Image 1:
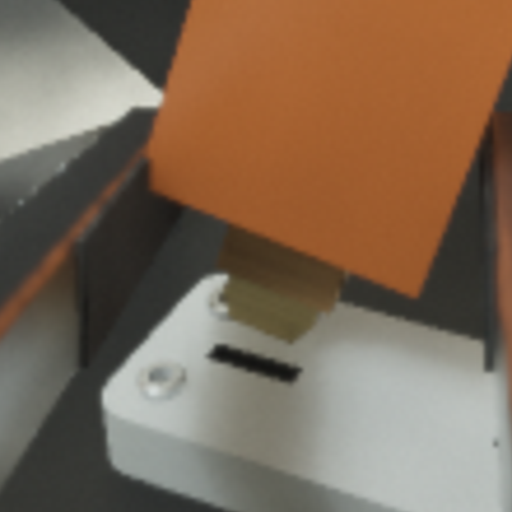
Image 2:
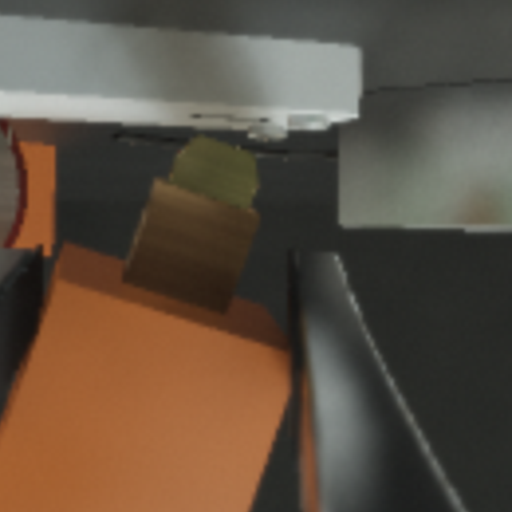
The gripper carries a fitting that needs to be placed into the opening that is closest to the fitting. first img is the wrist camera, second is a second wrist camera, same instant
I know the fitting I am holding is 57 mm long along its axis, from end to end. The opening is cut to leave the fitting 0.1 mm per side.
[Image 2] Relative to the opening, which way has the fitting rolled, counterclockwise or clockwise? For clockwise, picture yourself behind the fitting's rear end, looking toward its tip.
counterclockwise
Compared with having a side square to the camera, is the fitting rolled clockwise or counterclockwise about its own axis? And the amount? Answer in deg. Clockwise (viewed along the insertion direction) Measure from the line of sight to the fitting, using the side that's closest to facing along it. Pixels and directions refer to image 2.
8 degrees clockwise
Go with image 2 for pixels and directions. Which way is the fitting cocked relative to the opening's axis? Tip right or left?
right
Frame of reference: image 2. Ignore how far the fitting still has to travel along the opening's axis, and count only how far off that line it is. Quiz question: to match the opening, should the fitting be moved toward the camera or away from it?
Toward it
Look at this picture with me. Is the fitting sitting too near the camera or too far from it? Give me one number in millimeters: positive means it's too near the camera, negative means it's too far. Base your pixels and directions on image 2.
-2.3 mm
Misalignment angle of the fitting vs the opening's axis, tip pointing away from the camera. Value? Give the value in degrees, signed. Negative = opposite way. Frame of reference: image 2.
-6
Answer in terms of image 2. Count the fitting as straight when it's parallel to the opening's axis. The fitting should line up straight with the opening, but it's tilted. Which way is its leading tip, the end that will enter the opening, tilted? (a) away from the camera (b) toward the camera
b
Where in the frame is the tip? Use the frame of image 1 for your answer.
(262, 327)
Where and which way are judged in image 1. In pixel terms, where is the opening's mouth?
(254, 363)
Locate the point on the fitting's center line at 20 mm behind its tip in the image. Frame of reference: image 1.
(317, 173)
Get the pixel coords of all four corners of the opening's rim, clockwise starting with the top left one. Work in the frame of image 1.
(217, 342), (303, 368), (292, 384), (204, 358)
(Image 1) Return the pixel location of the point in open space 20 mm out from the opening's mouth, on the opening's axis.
(244, 209)
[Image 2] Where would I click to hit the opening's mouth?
(231, 118)
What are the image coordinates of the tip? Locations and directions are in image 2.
(226, 144)
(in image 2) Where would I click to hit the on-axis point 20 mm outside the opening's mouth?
(228, 284)
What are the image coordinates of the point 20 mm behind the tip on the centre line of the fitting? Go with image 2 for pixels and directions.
(172, 297)
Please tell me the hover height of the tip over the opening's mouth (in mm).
3.0
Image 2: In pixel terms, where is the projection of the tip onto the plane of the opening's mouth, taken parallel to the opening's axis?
(226, 120)
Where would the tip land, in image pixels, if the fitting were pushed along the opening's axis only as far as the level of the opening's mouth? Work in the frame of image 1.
(264, 348)
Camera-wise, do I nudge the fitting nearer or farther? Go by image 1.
nearer
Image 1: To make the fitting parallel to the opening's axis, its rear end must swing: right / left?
left
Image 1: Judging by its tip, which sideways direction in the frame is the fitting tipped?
Left
